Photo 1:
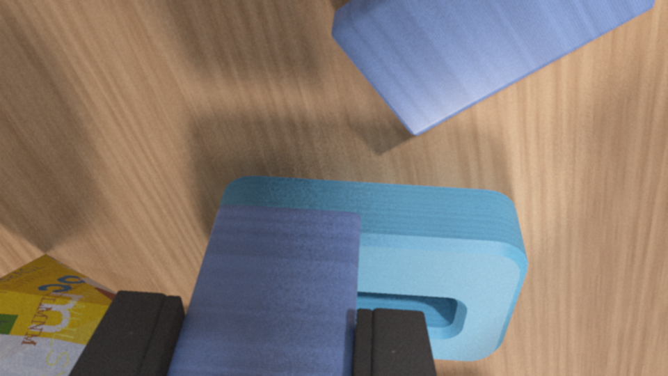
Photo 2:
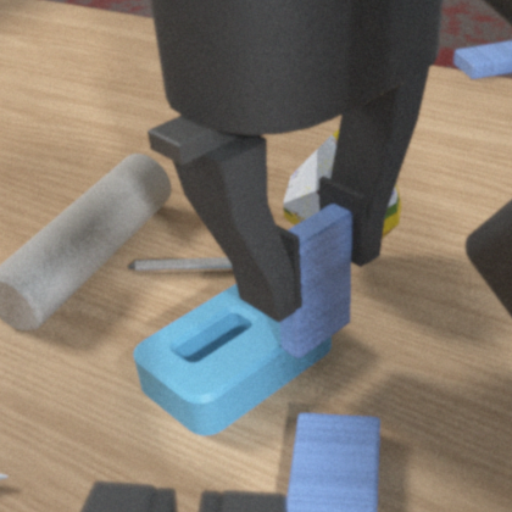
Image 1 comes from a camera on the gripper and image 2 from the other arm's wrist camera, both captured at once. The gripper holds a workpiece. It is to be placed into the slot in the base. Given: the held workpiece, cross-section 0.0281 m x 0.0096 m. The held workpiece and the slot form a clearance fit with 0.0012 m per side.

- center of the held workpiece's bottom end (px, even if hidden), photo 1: (290, 222)
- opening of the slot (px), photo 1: (390, 315)
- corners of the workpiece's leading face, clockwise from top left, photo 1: (222, 204), (357, 212), (355, 241), (226, 232)
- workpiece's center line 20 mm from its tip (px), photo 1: (276, 302)
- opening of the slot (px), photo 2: (214, 333)
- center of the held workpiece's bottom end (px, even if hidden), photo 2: (316, 335)
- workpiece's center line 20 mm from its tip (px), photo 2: (315, 291)
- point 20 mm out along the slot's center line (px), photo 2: (207, 290)
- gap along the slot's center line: 2.5 mm
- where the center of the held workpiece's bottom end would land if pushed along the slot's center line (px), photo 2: (316, 340)
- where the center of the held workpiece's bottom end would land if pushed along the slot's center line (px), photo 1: (291, 214)

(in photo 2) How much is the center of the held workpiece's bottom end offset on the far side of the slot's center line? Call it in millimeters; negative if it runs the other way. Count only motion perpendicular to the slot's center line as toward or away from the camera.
-9.1

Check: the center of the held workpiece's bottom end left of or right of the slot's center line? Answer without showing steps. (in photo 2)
right

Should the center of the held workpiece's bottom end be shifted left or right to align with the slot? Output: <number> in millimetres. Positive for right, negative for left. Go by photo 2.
-37.2

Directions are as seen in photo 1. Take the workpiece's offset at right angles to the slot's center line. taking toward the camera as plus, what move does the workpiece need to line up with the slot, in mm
-30.5 mm

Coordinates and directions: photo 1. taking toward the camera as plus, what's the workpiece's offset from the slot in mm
+30.5 mm
